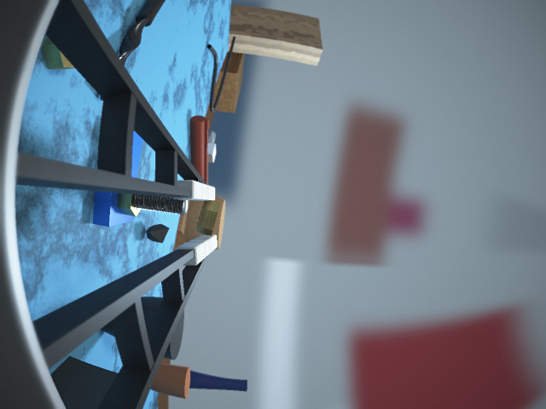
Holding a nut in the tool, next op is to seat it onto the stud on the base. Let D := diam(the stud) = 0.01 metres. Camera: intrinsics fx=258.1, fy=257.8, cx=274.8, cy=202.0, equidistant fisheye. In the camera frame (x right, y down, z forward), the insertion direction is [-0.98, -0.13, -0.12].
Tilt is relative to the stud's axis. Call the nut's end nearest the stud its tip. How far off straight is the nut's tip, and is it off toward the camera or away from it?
6°, toward the camera
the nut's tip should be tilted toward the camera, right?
no
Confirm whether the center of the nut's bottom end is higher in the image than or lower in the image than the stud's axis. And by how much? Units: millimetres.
Lower, 3.7 mm
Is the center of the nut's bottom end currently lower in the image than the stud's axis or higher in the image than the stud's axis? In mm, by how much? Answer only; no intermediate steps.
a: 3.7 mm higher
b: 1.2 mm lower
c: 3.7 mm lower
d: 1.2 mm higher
c
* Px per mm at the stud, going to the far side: 0.4
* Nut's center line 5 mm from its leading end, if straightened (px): [209, 216]
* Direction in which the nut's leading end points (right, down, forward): [-0.94, -0.29, -0.20]
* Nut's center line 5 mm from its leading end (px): [209, 217]
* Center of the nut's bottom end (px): [200, 215]
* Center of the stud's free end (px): [185, 206]
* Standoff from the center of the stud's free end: 8.1 mm
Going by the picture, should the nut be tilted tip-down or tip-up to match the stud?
tip-down
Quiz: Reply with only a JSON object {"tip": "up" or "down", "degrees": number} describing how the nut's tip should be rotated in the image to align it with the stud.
{"tip": "down", "degrees": 9}
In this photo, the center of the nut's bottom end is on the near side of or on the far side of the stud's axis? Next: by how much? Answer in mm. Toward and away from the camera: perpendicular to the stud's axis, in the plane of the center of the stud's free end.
Hard to tell from this view: somewhere between 5.0 mm to the near side and 6.0 mm to the far side. I'd look again from closer, or from another side.
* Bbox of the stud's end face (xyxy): [183, 197, 188, 215]
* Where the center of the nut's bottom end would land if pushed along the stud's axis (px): [185, 213]
